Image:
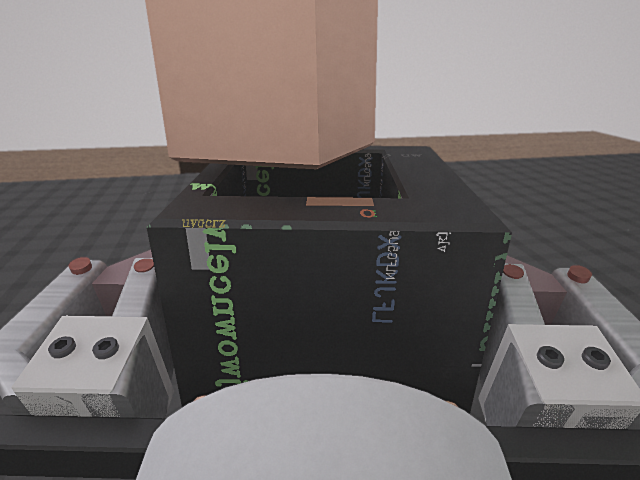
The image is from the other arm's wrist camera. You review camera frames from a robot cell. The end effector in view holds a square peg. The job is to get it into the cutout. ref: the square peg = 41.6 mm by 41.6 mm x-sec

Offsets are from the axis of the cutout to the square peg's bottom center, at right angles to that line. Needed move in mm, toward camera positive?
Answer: 4.3 mm
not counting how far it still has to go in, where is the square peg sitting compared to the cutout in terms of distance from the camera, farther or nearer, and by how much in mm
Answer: farther, 4.3 mm
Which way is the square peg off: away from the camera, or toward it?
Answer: away
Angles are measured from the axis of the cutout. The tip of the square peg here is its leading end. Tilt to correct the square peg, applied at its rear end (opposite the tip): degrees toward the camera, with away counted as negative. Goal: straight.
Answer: 5.5°
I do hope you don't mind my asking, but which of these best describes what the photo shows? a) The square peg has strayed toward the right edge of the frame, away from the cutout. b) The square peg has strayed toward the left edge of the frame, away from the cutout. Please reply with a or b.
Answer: b
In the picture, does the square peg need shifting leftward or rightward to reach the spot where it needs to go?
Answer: It needs shifting rightward.
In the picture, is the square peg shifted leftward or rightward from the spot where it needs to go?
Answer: It's shifted leftward.
